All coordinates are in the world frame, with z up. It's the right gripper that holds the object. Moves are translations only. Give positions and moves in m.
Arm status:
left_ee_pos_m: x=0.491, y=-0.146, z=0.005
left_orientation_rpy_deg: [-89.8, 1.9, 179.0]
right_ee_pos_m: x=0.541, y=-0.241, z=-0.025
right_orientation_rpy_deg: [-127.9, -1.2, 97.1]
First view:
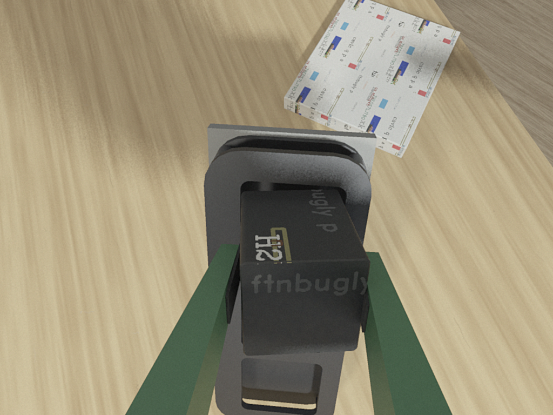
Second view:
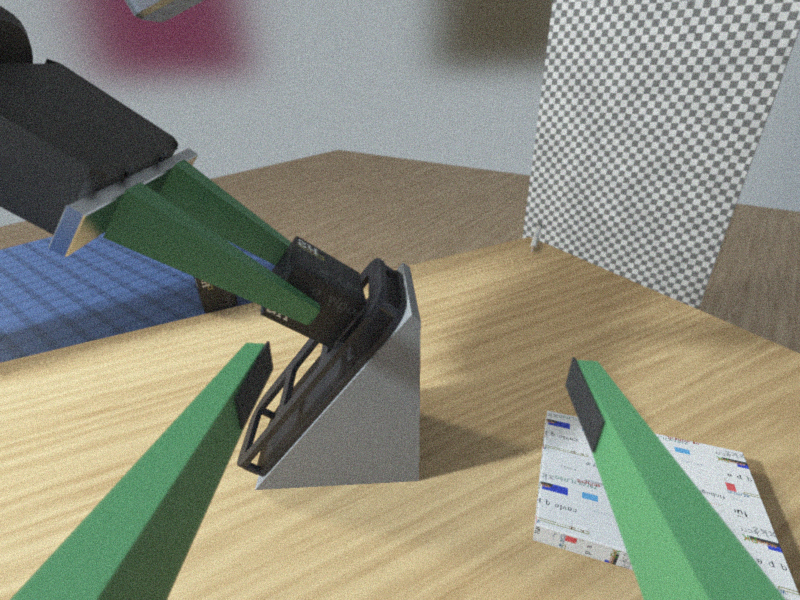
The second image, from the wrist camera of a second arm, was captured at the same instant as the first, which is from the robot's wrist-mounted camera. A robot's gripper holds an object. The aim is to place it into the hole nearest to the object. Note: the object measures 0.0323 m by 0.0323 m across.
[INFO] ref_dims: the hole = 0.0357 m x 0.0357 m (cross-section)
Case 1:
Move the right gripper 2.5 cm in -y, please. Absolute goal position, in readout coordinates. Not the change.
x=0.541, y=-0.266, z=-0.025
